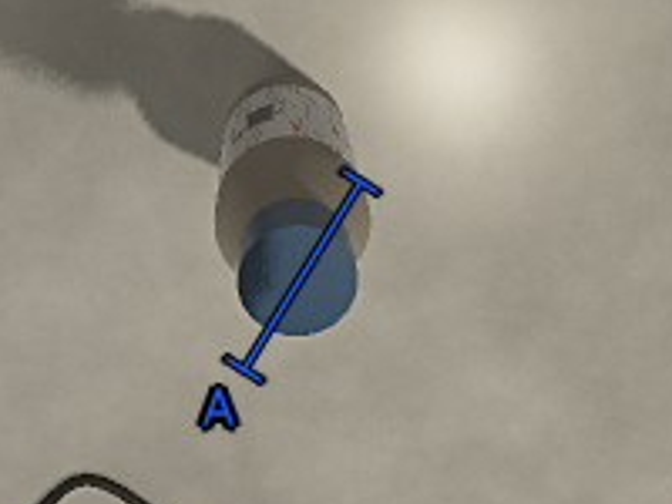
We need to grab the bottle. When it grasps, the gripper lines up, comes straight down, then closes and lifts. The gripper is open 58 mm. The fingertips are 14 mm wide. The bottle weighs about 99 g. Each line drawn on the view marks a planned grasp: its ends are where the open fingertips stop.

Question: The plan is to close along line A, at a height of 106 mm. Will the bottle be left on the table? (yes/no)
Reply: no
